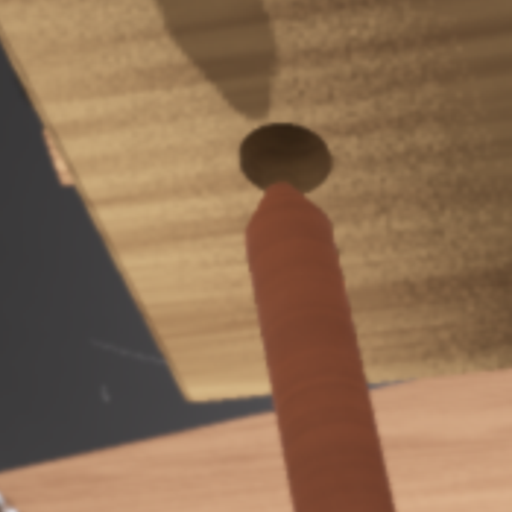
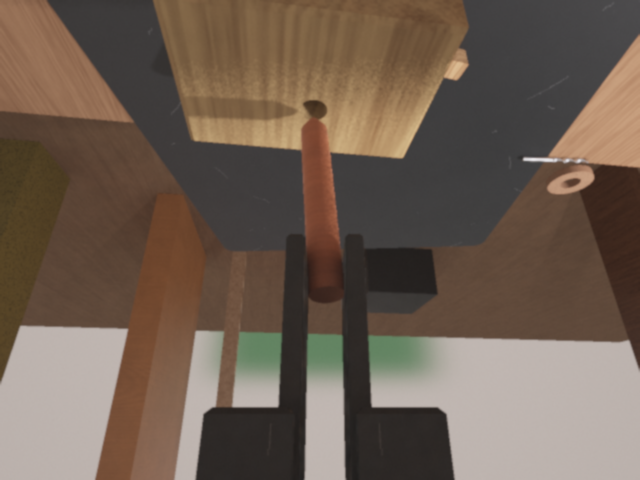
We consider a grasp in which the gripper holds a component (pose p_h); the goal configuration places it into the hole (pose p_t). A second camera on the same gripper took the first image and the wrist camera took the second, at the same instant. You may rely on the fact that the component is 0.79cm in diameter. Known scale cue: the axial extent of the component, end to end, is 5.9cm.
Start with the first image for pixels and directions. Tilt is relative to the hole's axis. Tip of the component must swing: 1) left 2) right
2
